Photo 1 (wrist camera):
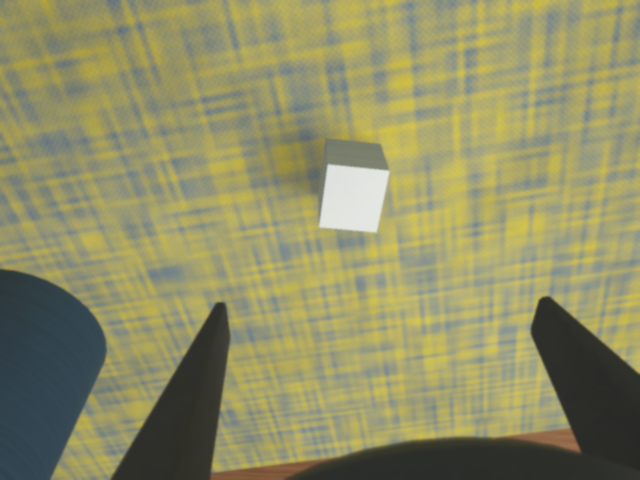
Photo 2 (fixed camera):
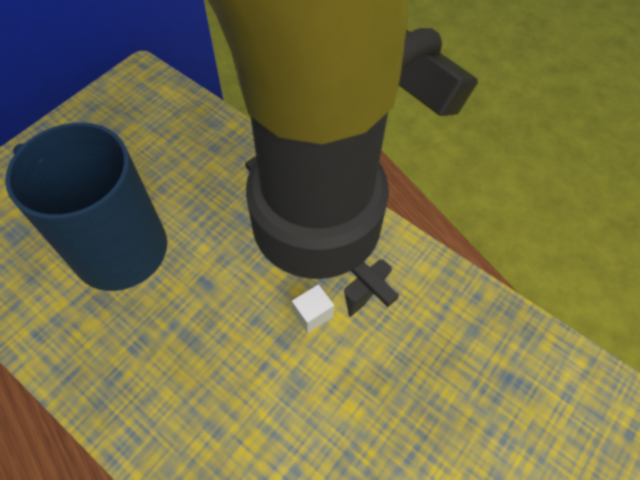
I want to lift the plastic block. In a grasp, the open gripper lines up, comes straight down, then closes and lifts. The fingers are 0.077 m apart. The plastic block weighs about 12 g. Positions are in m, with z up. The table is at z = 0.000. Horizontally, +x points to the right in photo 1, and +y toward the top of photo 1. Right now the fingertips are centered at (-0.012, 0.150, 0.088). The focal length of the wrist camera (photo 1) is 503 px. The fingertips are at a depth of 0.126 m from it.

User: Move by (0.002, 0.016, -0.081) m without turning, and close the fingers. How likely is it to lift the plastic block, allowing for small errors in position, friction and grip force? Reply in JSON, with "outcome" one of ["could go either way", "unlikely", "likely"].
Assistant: {"outcome": "could go either way"}

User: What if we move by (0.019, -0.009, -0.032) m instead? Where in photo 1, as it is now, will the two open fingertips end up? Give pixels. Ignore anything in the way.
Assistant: (306, 272) and (549, 268)
